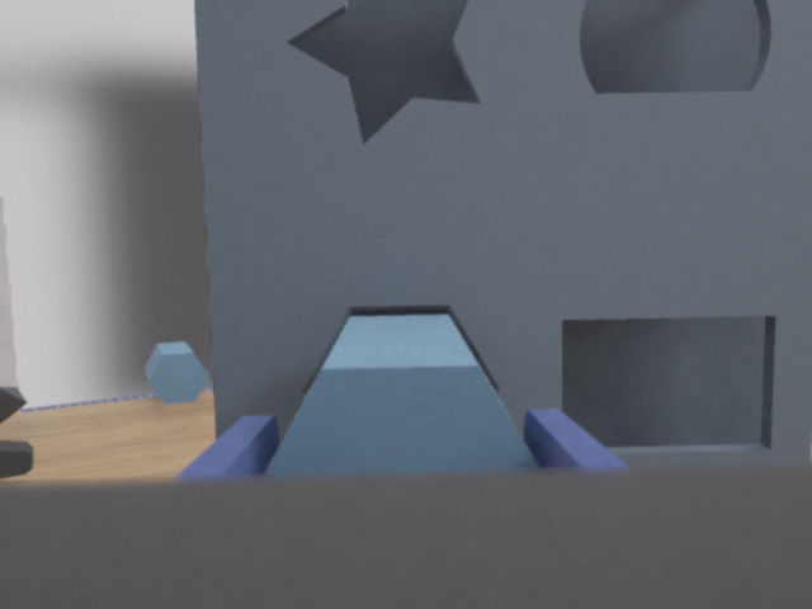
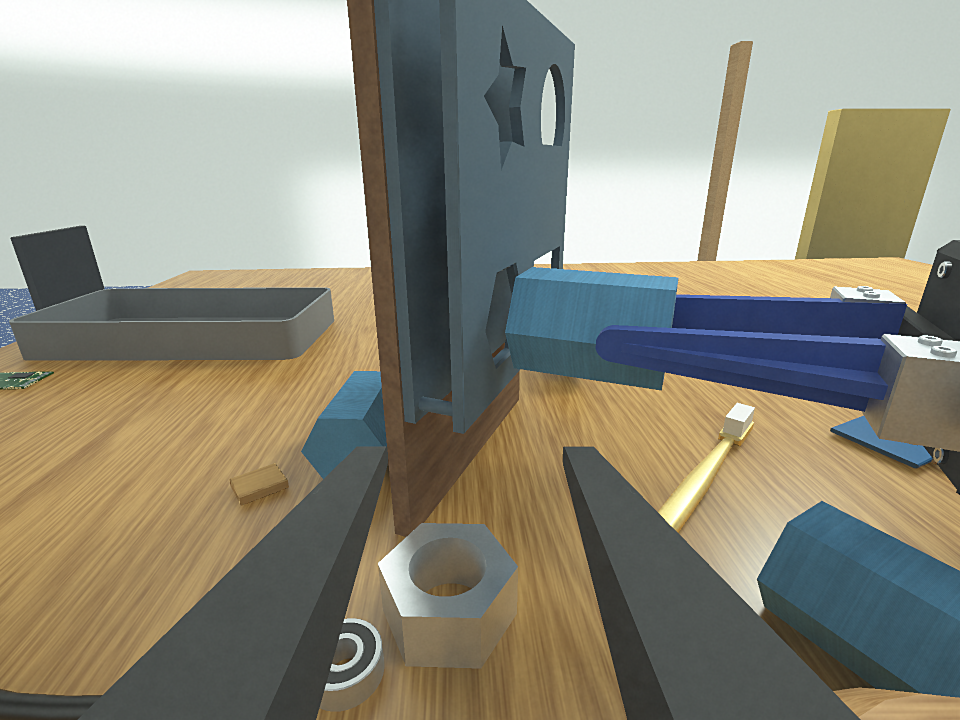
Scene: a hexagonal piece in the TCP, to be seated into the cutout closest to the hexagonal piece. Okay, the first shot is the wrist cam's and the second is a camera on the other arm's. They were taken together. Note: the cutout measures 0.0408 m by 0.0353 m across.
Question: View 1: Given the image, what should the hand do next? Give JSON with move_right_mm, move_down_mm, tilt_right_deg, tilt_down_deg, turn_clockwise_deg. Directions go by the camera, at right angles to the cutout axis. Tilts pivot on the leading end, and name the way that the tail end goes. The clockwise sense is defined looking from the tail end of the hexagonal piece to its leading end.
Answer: {"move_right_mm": 0.0, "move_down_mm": 0.0, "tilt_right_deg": 0, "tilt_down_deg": 0, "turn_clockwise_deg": 0}
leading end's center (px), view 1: (400, 399)
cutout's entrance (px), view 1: (400, 391)
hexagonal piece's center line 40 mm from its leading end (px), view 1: (402, 464)
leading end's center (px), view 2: (523, 317)
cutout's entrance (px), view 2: (506, 315)
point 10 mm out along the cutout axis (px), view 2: (530, 317)
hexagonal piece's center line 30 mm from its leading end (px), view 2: (602, 325)
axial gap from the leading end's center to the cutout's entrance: 7 mm
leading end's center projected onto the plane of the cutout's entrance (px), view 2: (506, 315)
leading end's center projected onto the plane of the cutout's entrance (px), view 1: (400, 391)
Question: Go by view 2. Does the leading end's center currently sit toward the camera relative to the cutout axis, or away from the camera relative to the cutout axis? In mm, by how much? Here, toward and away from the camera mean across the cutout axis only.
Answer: 0 mm
